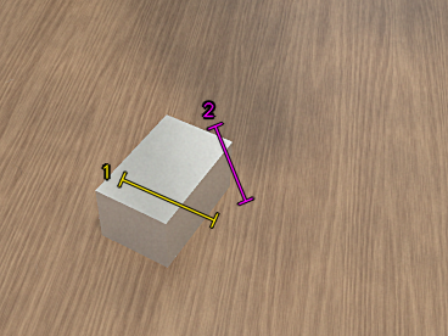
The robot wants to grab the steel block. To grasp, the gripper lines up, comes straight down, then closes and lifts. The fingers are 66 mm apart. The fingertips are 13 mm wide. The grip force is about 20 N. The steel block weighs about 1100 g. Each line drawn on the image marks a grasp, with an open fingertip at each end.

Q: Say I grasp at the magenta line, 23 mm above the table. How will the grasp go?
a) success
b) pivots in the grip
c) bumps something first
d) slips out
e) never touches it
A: d
